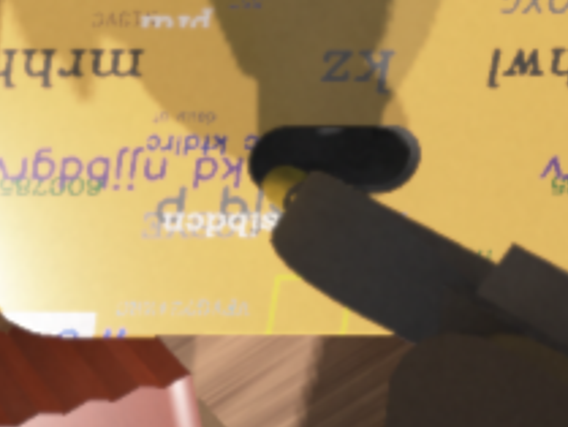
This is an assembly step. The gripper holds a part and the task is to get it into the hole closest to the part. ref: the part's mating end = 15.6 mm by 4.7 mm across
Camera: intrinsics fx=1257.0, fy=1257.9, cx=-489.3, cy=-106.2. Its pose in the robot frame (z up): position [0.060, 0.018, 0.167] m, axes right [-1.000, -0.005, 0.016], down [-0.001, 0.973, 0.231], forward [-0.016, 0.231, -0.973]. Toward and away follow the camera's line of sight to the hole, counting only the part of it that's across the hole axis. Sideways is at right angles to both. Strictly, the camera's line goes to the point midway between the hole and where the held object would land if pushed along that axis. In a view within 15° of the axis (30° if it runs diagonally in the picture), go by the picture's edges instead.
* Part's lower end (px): x=322, y=205
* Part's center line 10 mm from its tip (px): x=383, y=249
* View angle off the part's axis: 40°
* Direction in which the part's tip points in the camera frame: [0.01, -0.20, 0.98]

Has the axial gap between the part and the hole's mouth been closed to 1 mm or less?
Yes
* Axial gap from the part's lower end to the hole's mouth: 0.8 mm

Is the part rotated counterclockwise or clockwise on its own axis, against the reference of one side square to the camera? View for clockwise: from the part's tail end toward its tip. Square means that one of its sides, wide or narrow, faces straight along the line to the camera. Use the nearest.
Counterclockwise

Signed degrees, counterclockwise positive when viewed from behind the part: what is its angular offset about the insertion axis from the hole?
-27

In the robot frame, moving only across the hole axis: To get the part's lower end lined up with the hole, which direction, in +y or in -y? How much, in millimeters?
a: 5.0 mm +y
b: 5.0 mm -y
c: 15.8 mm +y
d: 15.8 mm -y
b

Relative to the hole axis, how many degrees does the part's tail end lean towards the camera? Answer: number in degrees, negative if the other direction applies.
2

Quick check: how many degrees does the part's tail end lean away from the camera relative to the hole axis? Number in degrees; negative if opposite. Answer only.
-2

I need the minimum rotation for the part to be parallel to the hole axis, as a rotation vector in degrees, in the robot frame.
[-2, -2, 0]

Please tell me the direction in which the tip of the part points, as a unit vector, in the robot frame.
[-0.03, 0.03, -1.00]
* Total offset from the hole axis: 5.1 mm
